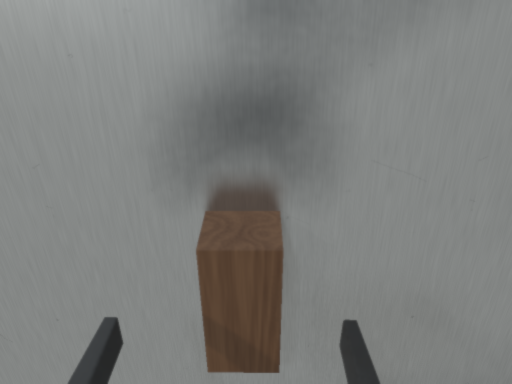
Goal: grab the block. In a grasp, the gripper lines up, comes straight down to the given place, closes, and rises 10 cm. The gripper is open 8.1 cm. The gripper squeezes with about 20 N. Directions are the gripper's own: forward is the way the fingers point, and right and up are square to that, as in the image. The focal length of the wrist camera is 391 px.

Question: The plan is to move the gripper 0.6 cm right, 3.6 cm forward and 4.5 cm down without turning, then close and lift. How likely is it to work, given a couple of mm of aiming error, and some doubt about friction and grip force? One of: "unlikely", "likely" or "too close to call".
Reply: likely

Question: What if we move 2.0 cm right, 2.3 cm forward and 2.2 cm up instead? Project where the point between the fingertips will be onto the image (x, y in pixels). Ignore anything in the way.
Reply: [284, 247]

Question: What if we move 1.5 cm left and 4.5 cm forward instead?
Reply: [205, 256]
